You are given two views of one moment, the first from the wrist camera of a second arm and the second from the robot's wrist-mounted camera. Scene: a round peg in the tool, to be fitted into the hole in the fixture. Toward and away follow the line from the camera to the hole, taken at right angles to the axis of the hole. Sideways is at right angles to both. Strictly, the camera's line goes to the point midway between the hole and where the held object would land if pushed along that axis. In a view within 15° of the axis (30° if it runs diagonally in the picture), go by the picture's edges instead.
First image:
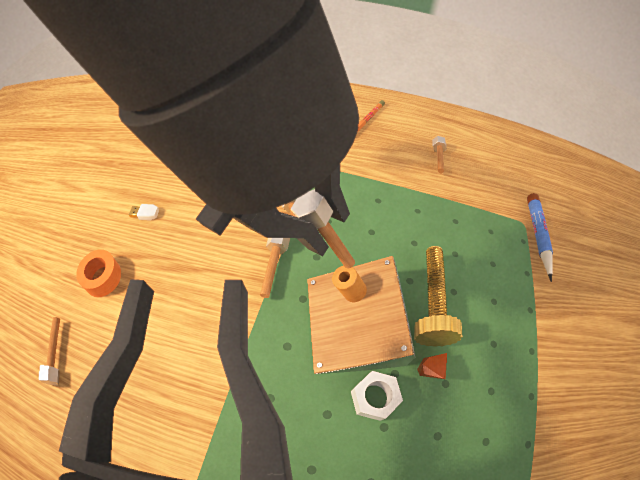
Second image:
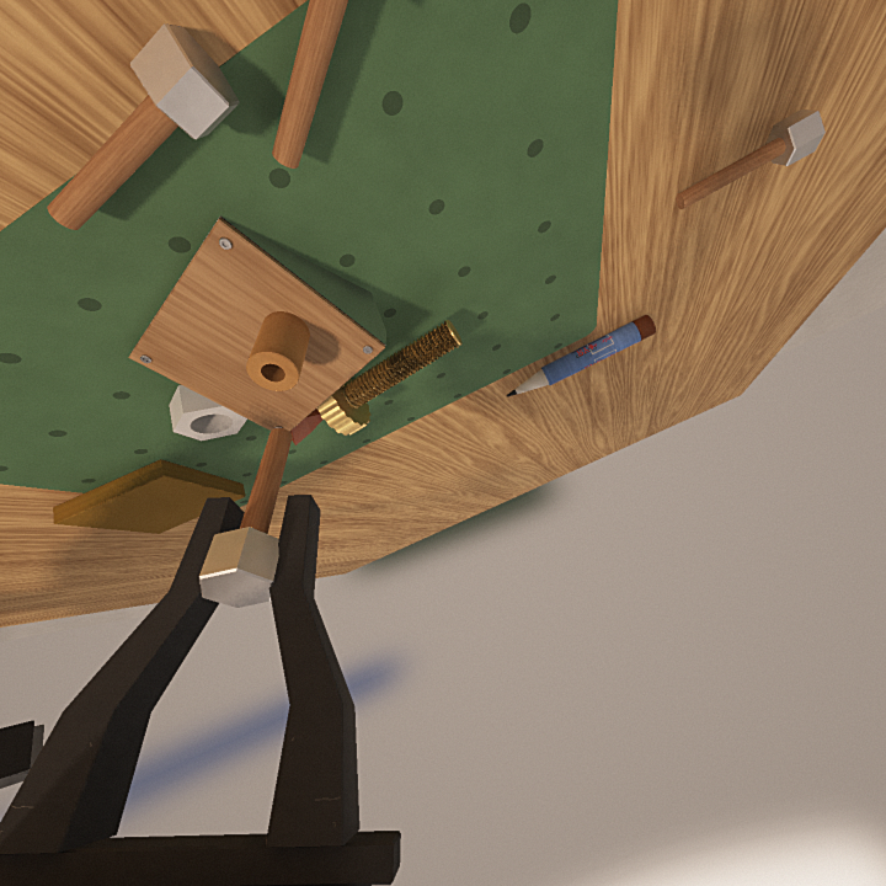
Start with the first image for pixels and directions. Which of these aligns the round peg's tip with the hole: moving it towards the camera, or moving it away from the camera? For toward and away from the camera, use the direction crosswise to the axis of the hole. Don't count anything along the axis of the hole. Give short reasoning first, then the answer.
The first image: tip at (349, 263), hole at (344, 276)
The second image: tip at (281, 436), hole at (273, 373)
Let g be the gap along the axis, d the offset away from the first image's camera, and s the offset to the right in the first image
s ≈ 8.3 mm
In the first image it looks 5.0 mm out along the axis: 0.53 g + 0.85 d - 0.03 s = 5.0
In the second image it looks 20.9 mm out along the axis: 0.68 g - 0.73 d - 0.07 s = 20.9
Solving: g = 22.9 mm, d = -8.1 mm
Final answer: away

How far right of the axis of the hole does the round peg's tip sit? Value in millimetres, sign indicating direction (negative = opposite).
8.3

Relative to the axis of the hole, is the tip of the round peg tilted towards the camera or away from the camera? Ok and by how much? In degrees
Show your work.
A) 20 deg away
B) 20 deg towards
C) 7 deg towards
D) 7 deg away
If it were straight, the round peg would be seen about 33° from end-on
It's seen about 40° from end-on
Its back end leans 40 - 33 = 7° away from the camera, so its tip points towards the camera
Final answer: C
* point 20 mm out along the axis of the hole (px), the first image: (334, 264)
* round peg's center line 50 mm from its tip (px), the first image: (315, 215)
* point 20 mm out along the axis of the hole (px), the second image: (261, 409)
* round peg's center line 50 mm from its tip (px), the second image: (247, 554)
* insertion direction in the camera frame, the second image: [-0.06, -0.75, 0.65]
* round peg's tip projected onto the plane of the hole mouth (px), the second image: (292, 393)
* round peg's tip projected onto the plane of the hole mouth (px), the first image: (359, 277)

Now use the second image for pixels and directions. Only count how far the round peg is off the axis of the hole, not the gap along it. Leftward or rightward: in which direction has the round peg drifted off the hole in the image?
Rightward
